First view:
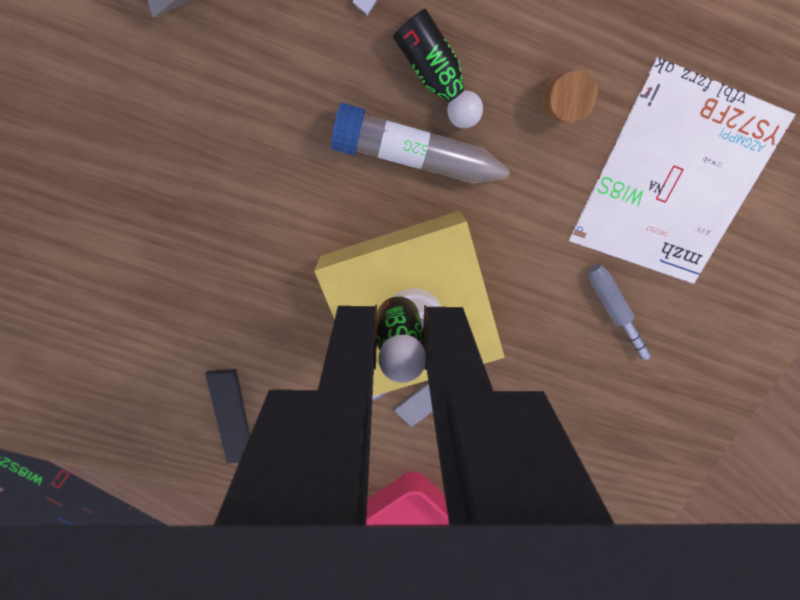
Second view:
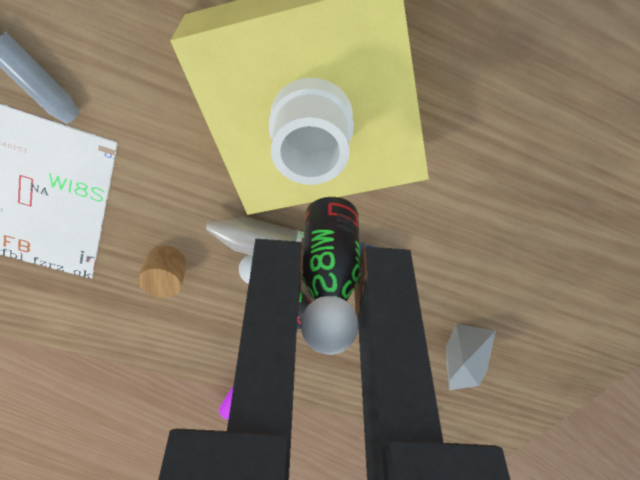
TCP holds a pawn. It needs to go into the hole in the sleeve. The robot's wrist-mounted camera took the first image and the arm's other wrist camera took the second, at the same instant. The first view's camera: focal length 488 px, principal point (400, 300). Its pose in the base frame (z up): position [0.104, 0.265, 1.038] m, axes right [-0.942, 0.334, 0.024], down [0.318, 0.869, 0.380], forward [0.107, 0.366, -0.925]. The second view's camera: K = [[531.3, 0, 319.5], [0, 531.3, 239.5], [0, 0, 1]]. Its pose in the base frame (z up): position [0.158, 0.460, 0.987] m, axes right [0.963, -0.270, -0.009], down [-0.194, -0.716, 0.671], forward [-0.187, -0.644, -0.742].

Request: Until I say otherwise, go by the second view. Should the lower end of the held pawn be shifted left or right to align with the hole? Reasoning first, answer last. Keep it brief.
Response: Leading end at (331, 215), hole at (310, 152)
Gap along the axis ≈ 12.4 mm
Pushed straight in, it lands at (331, 193)
Its miss has a component of 21.8 px right
Scale that way ≈ 2.88 px/mm
Offset = 21.8 / 2.88 = 7.6 mm
=> left

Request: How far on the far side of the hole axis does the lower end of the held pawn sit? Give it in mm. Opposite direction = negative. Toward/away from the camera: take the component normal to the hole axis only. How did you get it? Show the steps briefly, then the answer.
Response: The second view: leading end at (331, 215), hole at (310, 152)
The first view: leading end at (398, 316), hole at (416, 337)
Let g be the gap along the axis, d the offset away from the second view's camera, and s the offset to the right in the second view
s ≈ 7.6 mm
In the second view it looks 20.7 mm out along the axis: 0.54 g + 0.84 d - 0.03 s = 20.7
In the first view it looks -9.9 mm out along the axis: 0.45 g - 0.89 d - 0.05 s = -9.9
Solving: g = 12.4 mm, d = 17.0 mm
=> 17.0

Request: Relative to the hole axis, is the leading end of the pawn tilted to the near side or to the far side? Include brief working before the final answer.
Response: If it were straight, the pawn would be seen about 39° from end-on
It's seen about 45° from end-on
Its rear end leans 45 - 39 = 6° to the far side, so its leading end points to the near side
=> near side

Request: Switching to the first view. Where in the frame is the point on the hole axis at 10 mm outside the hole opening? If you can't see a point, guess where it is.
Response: (417, 347)

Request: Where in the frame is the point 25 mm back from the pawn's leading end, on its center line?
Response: (400, 337)

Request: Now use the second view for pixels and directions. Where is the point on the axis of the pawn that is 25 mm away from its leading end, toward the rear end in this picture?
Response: (330, 272)

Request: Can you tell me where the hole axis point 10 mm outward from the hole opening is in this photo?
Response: (309, 169)

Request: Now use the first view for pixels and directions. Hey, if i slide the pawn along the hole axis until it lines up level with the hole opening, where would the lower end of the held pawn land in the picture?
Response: (397, 305)
